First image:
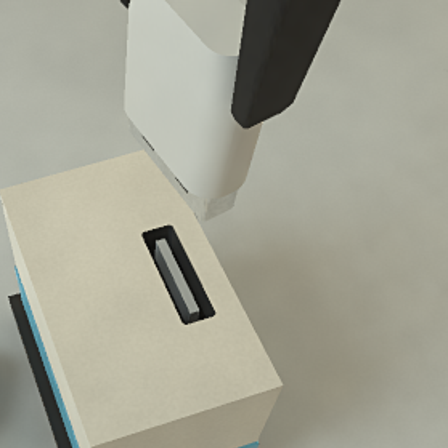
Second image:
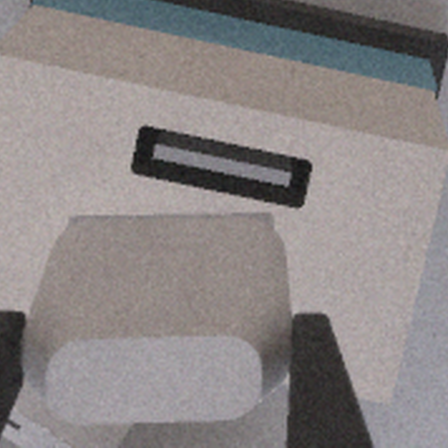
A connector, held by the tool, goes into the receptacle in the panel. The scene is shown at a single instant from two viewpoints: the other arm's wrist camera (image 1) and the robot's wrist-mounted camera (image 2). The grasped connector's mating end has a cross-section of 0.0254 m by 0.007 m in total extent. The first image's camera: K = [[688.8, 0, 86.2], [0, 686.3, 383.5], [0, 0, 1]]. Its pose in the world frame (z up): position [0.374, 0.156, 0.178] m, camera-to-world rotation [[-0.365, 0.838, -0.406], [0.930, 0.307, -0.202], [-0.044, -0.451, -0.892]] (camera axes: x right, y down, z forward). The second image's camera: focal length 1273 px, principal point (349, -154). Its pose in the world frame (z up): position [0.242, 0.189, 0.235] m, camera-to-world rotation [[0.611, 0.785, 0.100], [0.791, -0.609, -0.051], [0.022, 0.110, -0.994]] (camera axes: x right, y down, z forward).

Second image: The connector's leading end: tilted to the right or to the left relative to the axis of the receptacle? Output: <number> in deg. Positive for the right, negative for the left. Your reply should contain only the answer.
-4
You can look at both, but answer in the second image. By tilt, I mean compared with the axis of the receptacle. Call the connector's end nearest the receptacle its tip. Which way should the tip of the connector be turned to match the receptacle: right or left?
Right
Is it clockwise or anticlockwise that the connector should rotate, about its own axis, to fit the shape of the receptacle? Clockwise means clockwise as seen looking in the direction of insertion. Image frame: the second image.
clockwise
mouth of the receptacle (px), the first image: (177, 272)
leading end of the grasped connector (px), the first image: (179, 167)
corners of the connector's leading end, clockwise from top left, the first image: (126, 129), (158, 114), (234, 207), (201, 224)
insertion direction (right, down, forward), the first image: [0.04, 0.45, 0.89]
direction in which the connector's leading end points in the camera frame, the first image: [0.01, 0.40, 0.92]
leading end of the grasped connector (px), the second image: (171, 240)
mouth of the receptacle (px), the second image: (221, 167)
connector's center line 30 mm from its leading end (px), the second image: (156, 364)
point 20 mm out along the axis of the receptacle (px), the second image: (209, 222)
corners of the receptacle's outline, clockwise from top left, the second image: (139, 124), (314, 161), (302, 209), (129, 173)
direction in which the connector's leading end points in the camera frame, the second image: [-0.09, -0.11, 0.99]
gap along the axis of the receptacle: 27.3 mm
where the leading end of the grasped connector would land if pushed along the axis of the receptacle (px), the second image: (193, 162)
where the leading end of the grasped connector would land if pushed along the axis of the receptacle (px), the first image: (169, 258)
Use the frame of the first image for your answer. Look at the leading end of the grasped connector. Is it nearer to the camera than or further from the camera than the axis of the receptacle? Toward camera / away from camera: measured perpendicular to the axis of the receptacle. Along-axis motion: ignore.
further
